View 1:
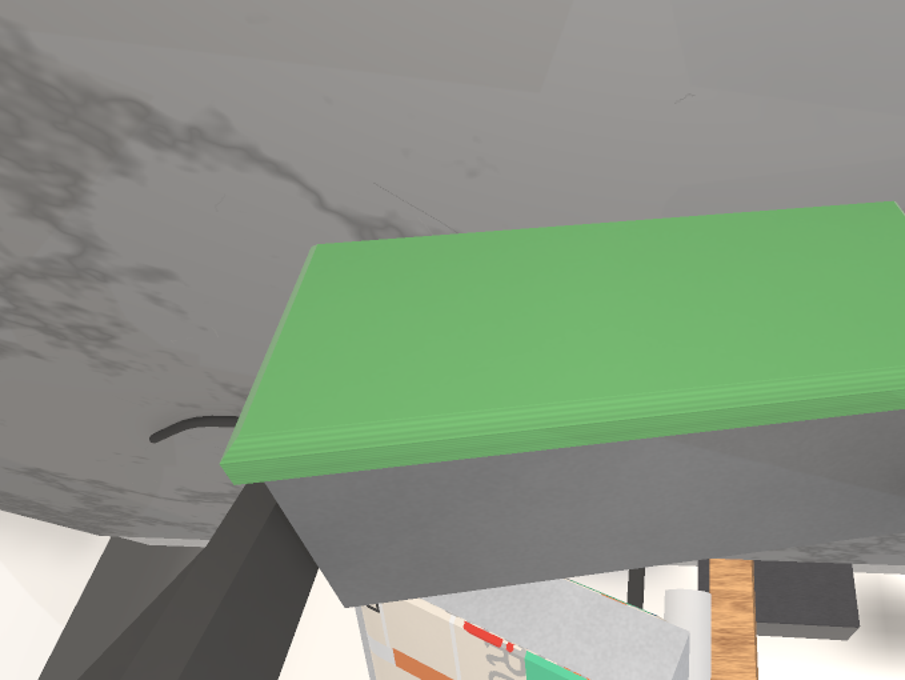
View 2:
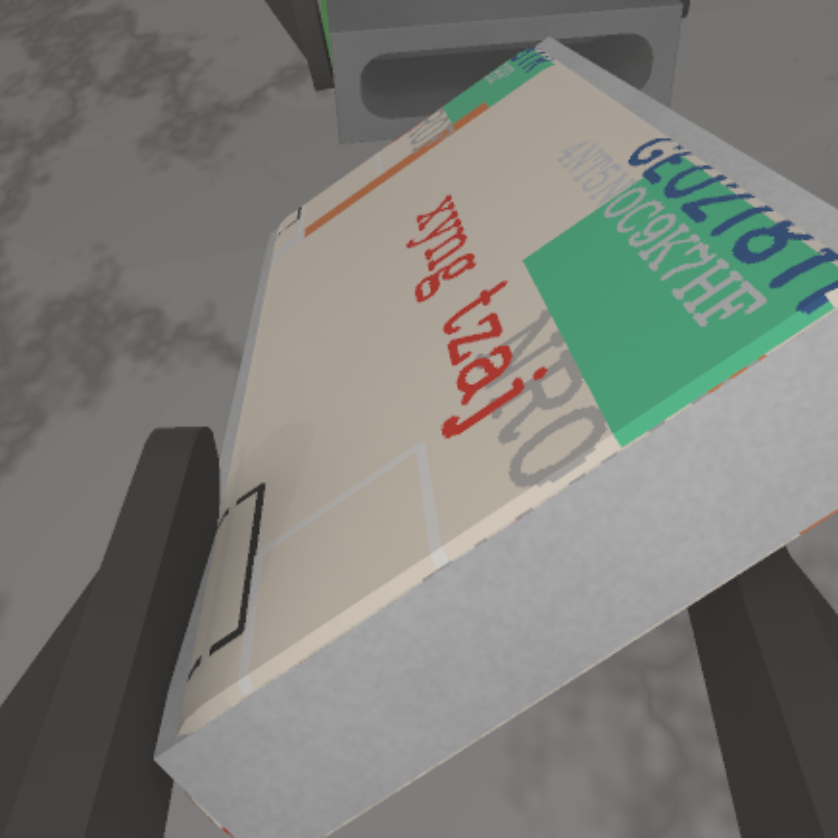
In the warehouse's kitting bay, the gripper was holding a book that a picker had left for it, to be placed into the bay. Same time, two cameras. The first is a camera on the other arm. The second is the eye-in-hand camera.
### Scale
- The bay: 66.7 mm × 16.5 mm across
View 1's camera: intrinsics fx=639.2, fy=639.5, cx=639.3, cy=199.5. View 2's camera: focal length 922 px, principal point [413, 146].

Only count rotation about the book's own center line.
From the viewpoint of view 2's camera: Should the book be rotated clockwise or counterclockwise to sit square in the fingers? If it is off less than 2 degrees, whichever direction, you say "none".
Clockwise

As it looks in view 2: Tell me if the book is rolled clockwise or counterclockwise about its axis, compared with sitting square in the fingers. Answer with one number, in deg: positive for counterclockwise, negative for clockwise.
33
